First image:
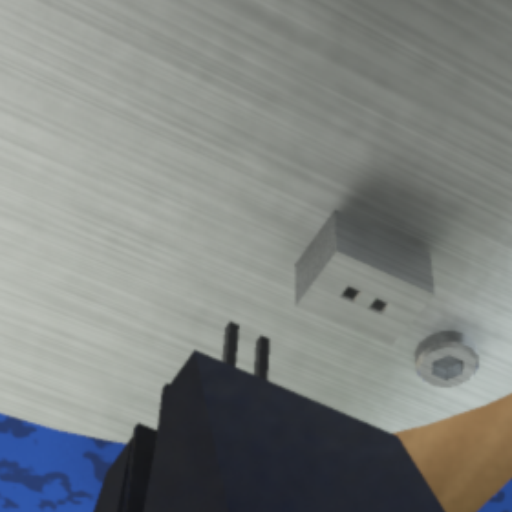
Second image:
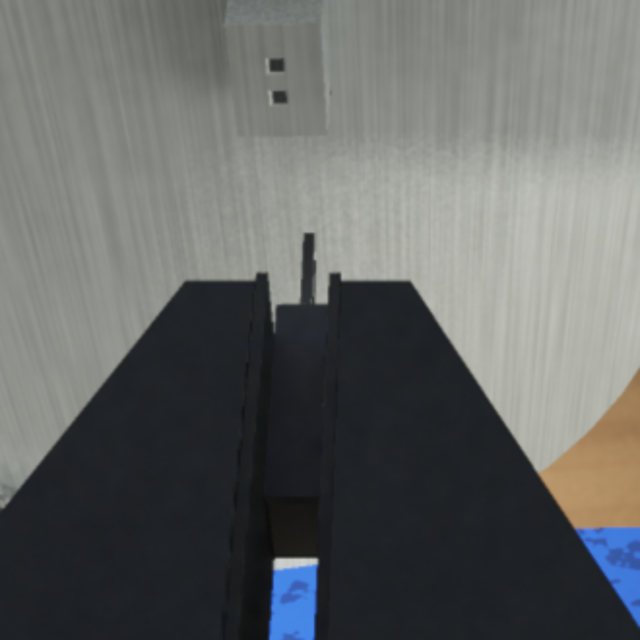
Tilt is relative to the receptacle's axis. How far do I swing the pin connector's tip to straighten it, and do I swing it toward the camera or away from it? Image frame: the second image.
2.3°, away from the camera

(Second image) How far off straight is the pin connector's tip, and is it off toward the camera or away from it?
2.3°, toward the camera

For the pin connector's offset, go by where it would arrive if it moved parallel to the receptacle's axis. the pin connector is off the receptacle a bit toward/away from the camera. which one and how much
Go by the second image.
away, 8.8 mm

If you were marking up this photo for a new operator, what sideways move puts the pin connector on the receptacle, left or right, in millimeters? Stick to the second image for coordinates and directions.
Left, 3.1 mm
